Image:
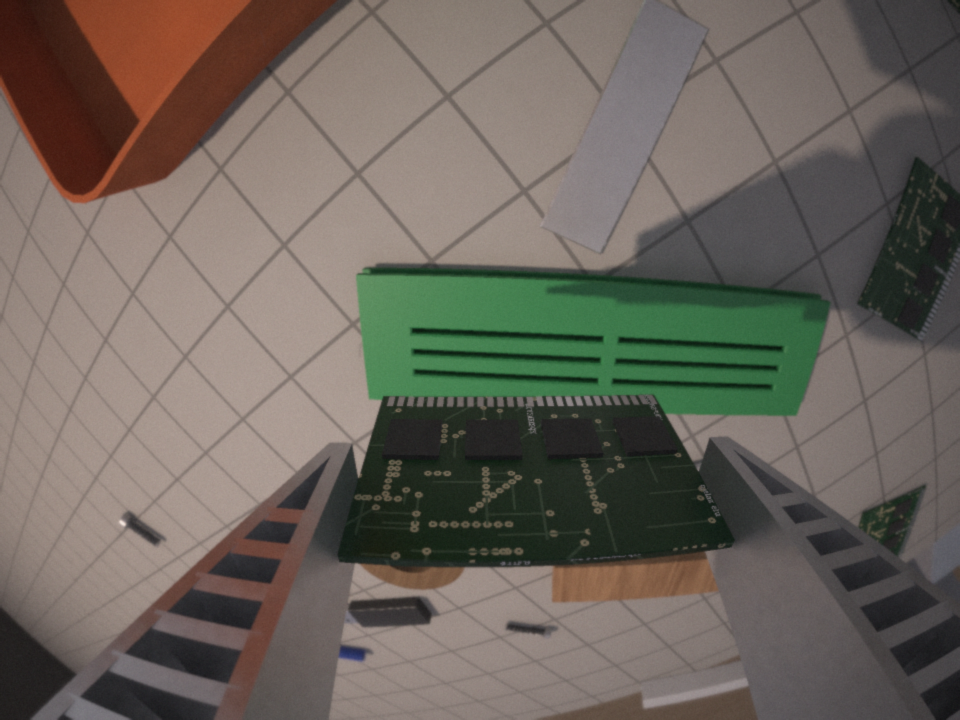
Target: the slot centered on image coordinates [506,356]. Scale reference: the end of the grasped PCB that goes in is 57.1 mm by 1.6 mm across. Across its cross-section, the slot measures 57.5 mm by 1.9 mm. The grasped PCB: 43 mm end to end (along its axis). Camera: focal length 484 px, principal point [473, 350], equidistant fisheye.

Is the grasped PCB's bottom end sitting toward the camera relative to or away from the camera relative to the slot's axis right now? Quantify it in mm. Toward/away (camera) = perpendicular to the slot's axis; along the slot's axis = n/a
toward, 13 mm

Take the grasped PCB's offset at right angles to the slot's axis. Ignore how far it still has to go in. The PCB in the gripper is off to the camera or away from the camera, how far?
To the camera, 13 mm.

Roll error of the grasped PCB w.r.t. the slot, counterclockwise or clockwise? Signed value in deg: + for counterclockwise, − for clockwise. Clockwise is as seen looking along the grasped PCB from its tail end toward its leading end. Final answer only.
0

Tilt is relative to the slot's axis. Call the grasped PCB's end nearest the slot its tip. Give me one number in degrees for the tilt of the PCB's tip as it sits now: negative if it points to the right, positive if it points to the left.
+6°

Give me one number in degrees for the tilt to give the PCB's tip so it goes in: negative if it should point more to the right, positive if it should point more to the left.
-6°

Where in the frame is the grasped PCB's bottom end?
[521, 399]

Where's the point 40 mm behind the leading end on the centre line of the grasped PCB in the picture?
[545, 549]

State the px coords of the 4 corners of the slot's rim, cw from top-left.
[414, 349], [600, 358], [599, 363], [414, 355]

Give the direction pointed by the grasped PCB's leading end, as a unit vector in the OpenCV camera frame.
[0.00, -0.44, 0.90]

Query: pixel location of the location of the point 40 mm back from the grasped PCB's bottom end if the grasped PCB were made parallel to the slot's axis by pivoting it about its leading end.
[515, 549]

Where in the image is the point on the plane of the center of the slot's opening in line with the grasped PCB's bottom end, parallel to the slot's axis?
[524, 317]

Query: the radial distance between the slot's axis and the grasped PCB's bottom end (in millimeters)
14 mm
